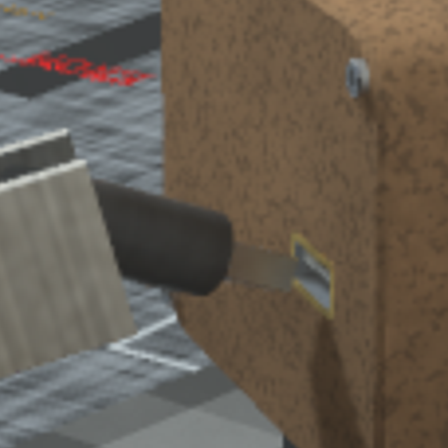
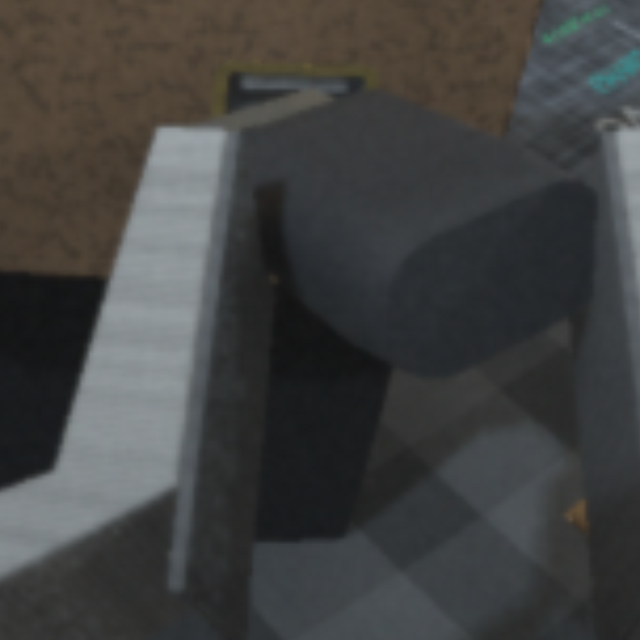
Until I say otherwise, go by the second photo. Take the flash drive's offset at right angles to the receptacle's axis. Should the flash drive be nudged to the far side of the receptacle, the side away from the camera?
Yes
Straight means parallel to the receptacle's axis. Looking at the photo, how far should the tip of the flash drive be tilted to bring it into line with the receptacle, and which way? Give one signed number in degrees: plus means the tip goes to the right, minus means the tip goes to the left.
21°
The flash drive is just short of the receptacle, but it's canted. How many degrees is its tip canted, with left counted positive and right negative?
+21°
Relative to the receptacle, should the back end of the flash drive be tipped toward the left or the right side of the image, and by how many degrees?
Toward the left side, 21 degrees
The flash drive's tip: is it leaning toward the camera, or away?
away
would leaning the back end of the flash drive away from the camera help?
yes
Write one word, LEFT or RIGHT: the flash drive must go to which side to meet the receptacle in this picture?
RIGHT
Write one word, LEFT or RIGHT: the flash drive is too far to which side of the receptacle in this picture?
LEFT
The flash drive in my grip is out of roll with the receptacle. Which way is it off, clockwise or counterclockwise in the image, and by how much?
Counterclockwise, by 12°.
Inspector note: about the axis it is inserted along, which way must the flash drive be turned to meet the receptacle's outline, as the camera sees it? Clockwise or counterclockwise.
clockwise
